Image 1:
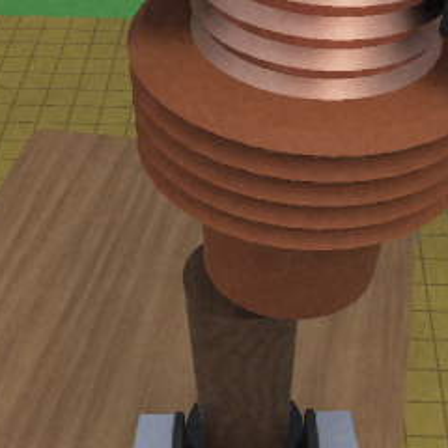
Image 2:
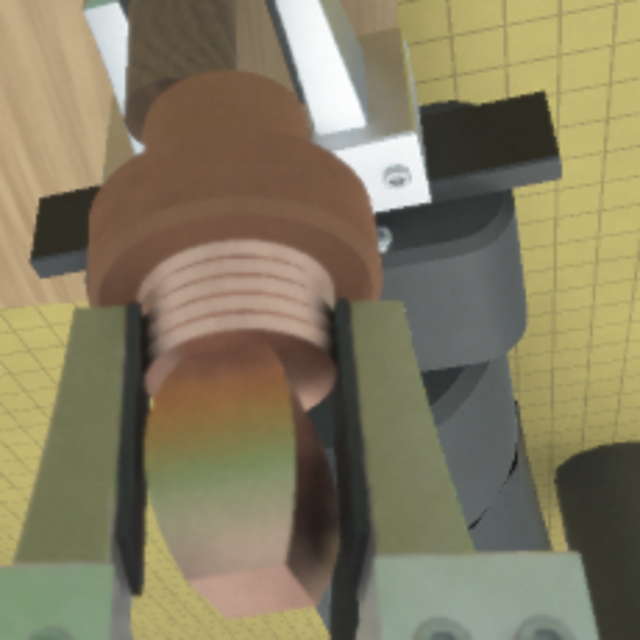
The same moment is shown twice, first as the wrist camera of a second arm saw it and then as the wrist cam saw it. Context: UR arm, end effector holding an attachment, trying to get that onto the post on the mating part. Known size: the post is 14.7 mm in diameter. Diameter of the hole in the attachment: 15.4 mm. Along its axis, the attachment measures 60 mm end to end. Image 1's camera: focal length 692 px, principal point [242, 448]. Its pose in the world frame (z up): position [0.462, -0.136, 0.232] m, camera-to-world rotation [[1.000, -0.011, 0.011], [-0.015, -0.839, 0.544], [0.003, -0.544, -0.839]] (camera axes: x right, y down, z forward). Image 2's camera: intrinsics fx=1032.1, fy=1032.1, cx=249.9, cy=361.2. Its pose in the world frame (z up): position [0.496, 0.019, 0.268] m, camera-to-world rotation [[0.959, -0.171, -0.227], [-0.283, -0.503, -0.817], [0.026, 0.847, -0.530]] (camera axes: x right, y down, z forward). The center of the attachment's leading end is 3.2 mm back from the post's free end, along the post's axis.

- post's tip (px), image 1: [241, 274]
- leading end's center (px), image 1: [289, 257]
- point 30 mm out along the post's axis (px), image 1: [237, 25]
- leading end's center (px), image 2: [225, 131]
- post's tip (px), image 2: [181, 118]
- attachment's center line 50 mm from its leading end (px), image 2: [248, 496]
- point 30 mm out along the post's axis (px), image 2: [179, 320]
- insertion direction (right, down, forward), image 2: [-0.03, -0.88, 0.48]
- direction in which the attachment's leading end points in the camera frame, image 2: [-0.06, -0.85, 0.53]
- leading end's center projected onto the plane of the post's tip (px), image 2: [225, 112]
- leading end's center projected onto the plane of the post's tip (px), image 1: [288, 276]

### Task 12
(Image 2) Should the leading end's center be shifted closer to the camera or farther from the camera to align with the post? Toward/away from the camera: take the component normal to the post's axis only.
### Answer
farther

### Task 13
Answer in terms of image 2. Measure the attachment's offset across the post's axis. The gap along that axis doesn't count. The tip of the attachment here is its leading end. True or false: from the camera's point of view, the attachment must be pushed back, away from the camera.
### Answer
True

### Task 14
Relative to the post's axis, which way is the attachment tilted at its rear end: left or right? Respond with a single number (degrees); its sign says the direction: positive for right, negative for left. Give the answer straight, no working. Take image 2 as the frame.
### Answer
2

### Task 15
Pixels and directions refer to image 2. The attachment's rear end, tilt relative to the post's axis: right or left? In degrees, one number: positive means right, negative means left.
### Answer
2

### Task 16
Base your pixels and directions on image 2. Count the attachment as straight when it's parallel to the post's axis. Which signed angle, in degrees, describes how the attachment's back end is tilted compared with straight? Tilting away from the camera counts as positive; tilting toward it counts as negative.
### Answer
-3°

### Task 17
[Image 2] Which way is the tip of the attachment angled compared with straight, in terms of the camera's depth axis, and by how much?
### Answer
Away from the camera, 3°

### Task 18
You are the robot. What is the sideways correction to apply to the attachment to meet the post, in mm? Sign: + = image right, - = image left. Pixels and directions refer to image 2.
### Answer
-6 mm
